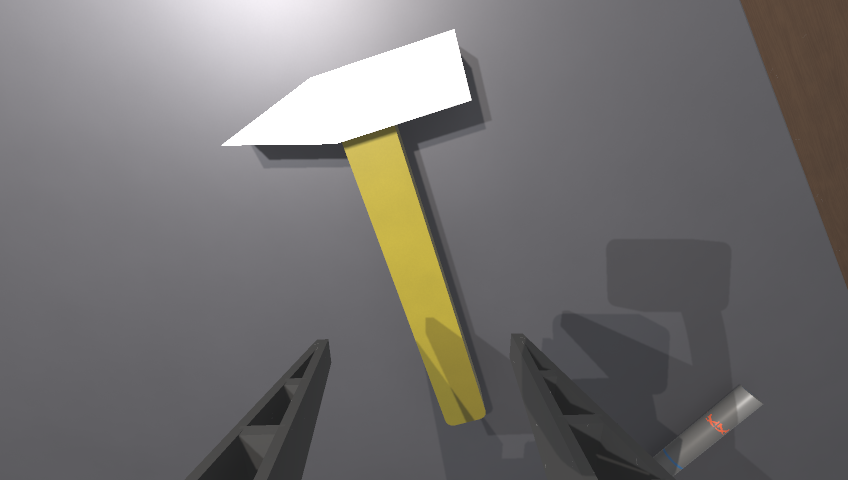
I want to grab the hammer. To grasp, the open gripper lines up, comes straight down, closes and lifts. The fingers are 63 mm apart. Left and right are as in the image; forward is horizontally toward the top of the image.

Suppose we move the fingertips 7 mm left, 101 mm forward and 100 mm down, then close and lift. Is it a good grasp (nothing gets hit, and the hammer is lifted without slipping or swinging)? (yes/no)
no

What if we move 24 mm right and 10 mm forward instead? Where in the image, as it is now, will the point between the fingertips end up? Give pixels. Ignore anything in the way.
[490, 322]

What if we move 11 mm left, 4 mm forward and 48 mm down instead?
[394, 277]
